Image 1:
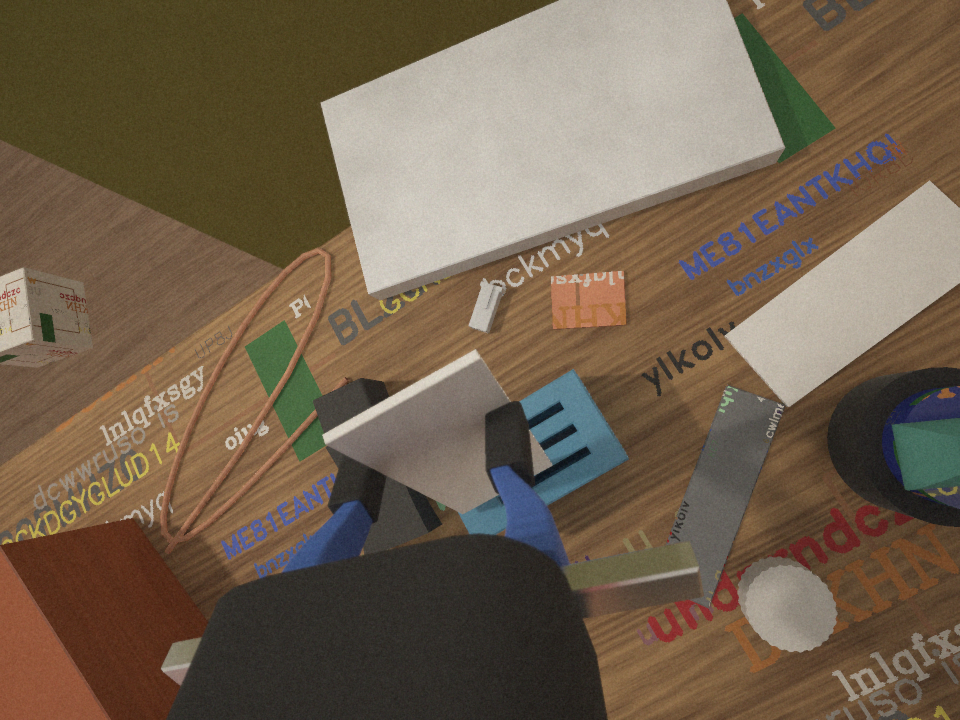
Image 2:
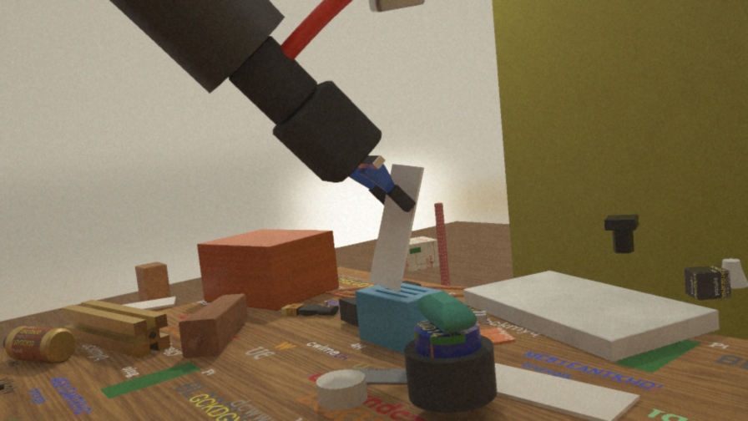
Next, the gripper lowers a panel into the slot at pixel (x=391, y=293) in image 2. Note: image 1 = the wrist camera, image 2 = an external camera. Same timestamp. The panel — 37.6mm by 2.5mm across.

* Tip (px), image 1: x=506, y=487
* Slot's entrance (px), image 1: x=543, y=475
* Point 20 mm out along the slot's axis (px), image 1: x=536, y=481
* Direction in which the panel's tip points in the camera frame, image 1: [0.26, 0.39, 0.88]
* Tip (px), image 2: x=383, y=286
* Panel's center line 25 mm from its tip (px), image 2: x=389, y=255
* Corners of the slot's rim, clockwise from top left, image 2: x=375, y=291, x=378, y=290, x=409, y=296, x=406, y=297
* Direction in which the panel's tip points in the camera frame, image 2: [-0.19, 0.98, 0.00]
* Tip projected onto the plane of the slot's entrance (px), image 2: x=384, y=290
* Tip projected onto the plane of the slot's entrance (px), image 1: x=507, y=486
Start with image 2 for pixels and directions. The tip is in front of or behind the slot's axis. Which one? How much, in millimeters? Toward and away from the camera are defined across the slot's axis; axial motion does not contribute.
12.8 mm behind
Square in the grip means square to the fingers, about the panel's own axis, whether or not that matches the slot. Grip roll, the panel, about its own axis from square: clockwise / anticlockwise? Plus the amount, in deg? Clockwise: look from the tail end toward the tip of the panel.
16° anticlockwise
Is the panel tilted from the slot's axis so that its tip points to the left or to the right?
Left
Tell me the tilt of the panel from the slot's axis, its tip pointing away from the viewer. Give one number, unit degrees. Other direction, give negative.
-5
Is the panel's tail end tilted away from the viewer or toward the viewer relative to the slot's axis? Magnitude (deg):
5° away
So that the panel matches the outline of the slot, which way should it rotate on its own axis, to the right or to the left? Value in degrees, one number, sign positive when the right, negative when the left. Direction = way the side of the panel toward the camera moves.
1
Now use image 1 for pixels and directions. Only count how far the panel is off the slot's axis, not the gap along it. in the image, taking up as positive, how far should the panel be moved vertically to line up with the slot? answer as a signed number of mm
+4.0 mm
